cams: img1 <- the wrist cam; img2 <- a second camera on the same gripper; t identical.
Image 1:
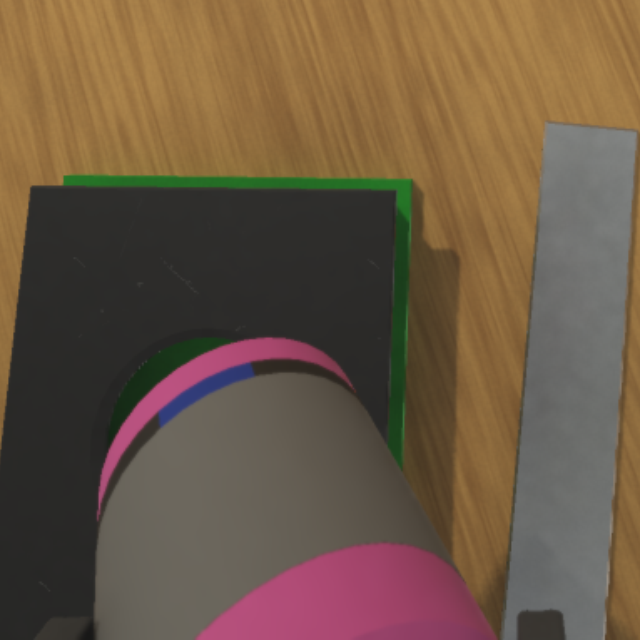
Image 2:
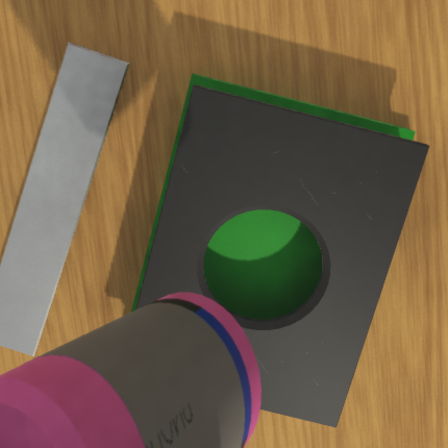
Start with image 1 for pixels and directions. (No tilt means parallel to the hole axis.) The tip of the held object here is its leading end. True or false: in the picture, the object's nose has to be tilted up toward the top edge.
False
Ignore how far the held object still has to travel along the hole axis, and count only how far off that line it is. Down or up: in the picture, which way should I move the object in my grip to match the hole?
down
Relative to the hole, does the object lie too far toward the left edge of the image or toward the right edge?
It lies too far toward the right edge.
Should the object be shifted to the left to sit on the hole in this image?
Yes
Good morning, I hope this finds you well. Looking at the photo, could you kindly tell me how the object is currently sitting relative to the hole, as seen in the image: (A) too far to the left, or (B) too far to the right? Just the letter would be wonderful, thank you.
B
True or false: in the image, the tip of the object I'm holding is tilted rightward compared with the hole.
False
